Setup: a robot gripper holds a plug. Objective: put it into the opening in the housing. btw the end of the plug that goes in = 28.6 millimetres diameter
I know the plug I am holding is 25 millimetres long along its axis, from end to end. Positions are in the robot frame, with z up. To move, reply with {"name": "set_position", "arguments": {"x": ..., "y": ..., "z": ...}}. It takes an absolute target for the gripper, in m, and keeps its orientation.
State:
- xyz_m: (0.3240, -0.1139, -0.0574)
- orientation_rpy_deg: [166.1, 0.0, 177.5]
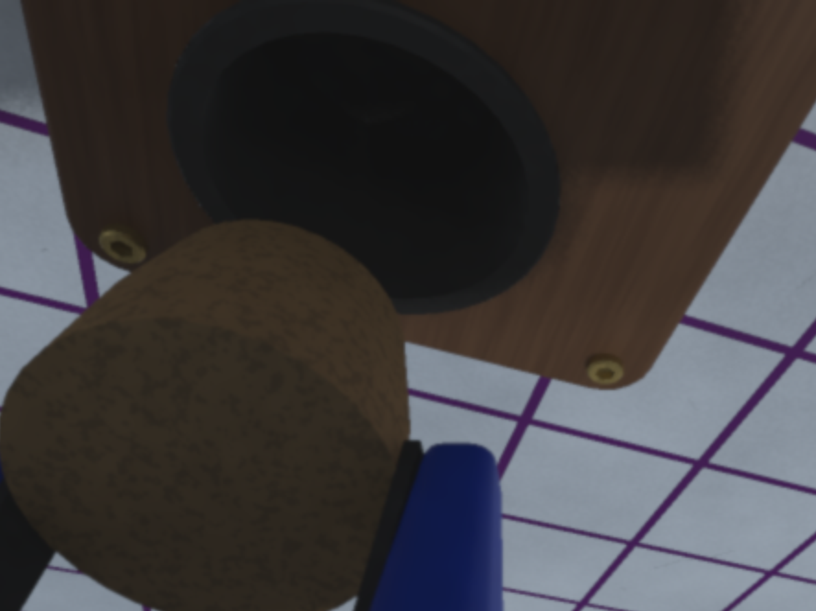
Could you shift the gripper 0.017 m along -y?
{"name": "set_position", "arguments": {"x": 0.3240, "y": -0.1309, "z": -0.0574}}

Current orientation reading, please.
[166.1, 0.0, 177.5]

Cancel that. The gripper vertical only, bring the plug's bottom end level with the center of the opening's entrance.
{"name": "set_position", "arguments": {"x": 0.3240, "y": -0.1139, "z": -0.0652}}
